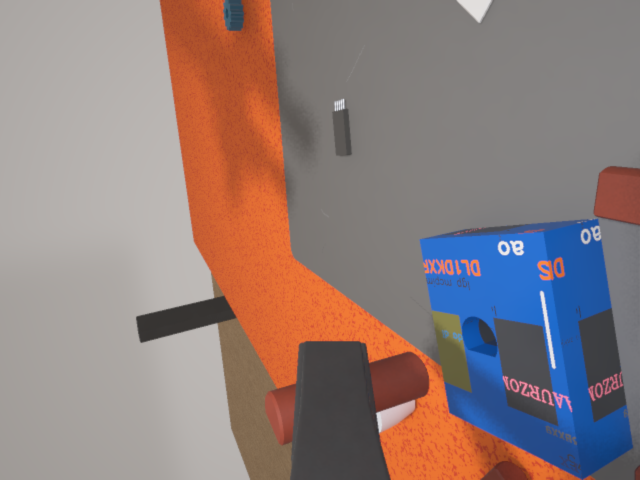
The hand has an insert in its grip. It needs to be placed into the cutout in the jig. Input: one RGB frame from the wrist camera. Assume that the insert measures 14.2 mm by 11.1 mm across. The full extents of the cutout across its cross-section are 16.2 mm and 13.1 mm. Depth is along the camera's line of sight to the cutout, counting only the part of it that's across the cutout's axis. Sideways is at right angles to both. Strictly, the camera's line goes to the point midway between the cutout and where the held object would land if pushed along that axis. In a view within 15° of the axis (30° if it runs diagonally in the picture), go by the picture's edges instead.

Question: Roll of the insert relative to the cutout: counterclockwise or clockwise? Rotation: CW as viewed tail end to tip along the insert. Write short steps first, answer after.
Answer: Across its tip, its midline runs from [404, 360] to [429, 387]
Matched to the cutout, that would run from [404, 368] to [429, 378]
So it's rolled about 27° clockwise
Final answer: clockwise

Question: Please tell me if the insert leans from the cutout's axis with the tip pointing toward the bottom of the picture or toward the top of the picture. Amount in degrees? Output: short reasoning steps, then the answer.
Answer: Tip at [416, 373]
30 mm back along its center line: [331, 400]
If it were straight, that would be at [332, 405]
The difference has a component of 5.4 px toward the top of the picture
At about 3.71 px/mm, that's 5.4 / 3.71 = 1.5 mm
Its tail end leans asin(1.5 / 30) = 3° that way, so its tip points toward the bottom of the picture
Final answer: down, 3°

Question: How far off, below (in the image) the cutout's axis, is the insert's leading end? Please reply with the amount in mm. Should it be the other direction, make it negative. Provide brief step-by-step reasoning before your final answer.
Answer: Tip at [416, 373], cutout at [478, 339]
Gap along the axis ≈ 28.8 mm
Pushed straight in, it lands at [483, 347]
Its miss has a component of 9.8 px toward the bottom of the picture
Scale that way ≈ 3.09 px/mm
Offset = 9.8 / 3.09 = 3.2 mm
Final answer: 3.2
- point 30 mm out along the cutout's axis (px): [408, 365]
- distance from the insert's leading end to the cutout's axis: 3.2 mm
